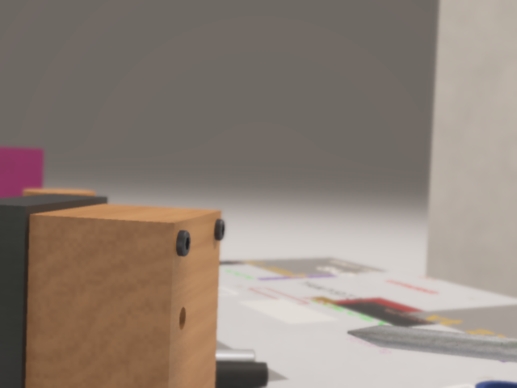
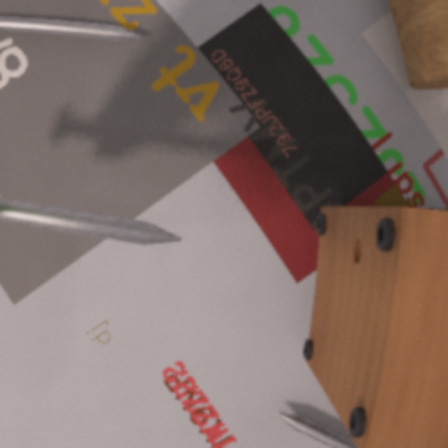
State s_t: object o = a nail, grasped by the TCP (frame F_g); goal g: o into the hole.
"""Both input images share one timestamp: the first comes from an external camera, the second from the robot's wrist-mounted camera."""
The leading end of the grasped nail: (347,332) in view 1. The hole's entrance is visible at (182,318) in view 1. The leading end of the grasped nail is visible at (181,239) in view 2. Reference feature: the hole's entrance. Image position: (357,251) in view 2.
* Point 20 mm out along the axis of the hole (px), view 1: (258,324)
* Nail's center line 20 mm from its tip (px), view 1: (429,341)
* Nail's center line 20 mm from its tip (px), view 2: (98,225)
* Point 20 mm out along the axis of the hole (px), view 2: (276,246)
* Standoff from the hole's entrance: 42 mm
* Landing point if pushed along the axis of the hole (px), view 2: (357,251)
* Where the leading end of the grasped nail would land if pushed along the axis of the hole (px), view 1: (182,318)
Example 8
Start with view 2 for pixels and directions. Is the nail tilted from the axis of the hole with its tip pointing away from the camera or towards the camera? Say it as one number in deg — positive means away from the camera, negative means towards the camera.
0
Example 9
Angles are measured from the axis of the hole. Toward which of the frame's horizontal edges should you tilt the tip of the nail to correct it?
Toward the top edge
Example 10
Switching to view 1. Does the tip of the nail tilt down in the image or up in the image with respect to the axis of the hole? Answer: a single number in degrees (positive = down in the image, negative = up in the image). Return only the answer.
-1
